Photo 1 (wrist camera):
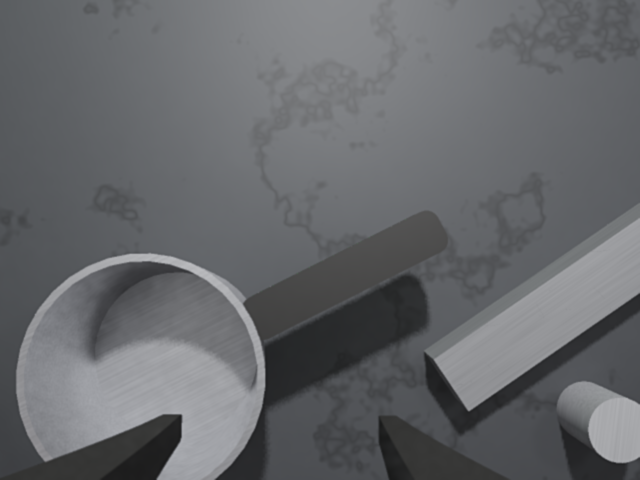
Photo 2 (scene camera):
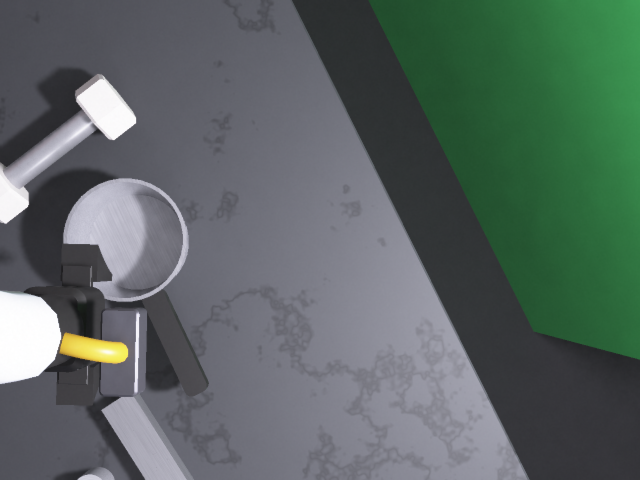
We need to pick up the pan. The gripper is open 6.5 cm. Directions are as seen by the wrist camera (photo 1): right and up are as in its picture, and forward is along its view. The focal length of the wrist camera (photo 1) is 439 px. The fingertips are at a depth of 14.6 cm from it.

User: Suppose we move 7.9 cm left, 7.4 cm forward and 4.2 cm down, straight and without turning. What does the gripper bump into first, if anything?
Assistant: The pan

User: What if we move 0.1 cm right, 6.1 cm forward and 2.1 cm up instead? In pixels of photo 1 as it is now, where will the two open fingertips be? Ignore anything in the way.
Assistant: (225, 326) and (364, 328)

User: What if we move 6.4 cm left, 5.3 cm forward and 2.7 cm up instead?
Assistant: (77, 316) and (221, 318)

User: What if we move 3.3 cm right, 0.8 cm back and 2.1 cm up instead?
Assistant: (279, 370) and (486, 372)

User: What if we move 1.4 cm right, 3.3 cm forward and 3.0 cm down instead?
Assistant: (243, 465) and (402, 466)

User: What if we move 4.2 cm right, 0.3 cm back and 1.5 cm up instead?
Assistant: (309, 382) and (509, 384)
